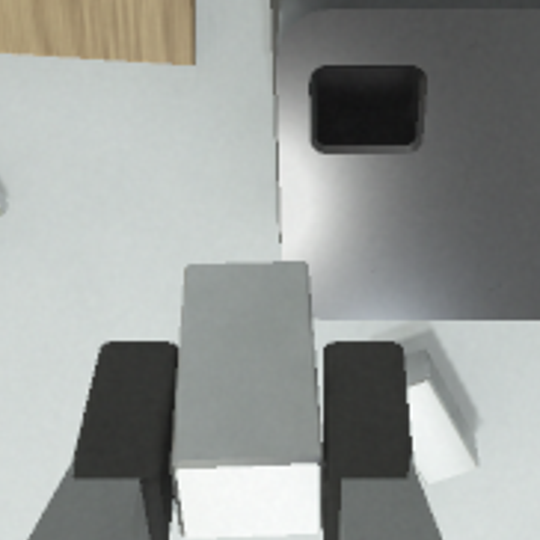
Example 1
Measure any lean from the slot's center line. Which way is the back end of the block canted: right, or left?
It's canted right.

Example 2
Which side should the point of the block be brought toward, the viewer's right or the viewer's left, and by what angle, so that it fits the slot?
The viewer's right, 3°

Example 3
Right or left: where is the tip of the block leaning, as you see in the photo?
left

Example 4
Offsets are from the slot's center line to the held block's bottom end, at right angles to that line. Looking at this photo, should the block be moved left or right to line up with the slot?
It should be moved right.

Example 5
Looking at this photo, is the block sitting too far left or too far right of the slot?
It's sitting too far left.

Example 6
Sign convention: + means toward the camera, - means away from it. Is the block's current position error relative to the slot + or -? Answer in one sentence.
The error is +.
